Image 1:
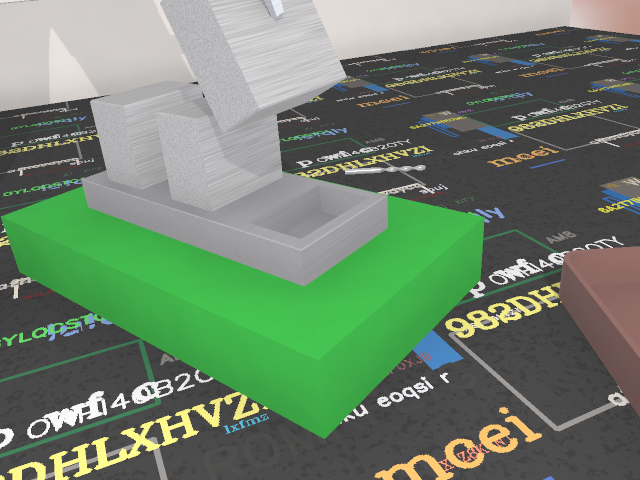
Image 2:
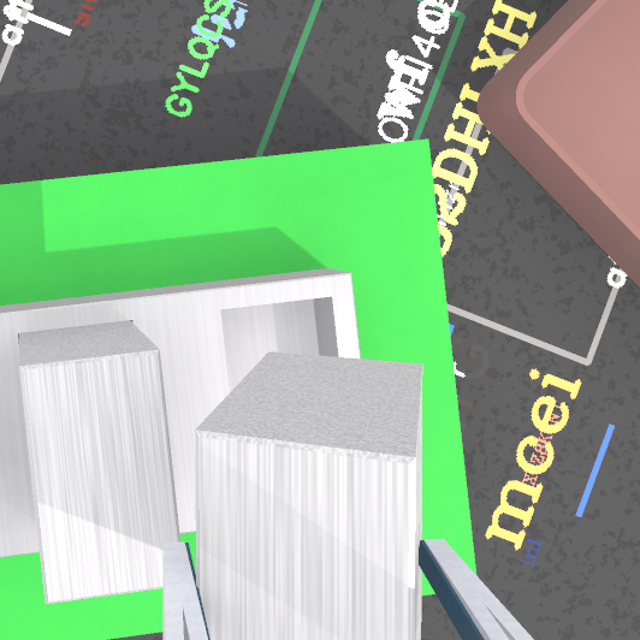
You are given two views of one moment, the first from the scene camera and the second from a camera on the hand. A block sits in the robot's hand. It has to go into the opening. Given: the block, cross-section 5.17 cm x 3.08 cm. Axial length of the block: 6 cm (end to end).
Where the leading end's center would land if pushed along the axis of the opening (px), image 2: (269, 416)
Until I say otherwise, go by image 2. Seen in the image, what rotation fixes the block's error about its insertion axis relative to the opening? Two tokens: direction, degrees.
anticlockwise 6
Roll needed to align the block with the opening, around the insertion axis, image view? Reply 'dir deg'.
ccw 6
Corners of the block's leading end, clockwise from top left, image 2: (273, 354), (418, 366), (417, 606), (273, 578)
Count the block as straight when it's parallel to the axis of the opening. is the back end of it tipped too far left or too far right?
left
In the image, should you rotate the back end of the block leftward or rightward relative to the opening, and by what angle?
Rightward, 28°
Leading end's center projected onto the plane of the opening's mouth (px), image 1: (295, 210)
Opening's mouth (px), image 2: (286, 397)
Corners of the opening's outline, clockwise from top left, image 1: (248, 222), (319, 185), (369, 196), (301, 239)
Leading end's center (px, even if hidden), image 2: (343, 476)
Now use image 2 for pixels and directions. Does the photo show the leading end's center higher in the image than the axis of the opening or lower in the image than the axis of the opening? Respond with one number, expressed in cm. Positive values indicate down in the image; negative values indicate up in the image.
0.53
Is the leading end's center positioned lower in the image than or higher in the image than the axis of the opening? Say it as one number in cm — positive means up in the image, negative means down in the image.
-0.53
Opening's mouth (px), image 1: (311, 209)
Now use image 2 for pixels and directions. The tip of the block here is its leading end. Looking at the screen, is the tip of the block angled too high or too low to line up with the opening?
Too high
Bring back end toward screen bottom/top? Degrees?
Toward screen top, 3°
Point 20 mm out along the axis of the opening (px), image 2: (313, 415)
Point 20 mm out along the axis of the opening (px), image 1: (307, 169)
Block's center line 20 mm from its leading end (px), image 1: (266, 63)
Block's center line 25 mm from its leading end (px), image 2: (328, 523)
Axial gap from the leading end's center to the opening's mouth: 5.03 cm
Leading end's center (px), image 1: (286, 105)
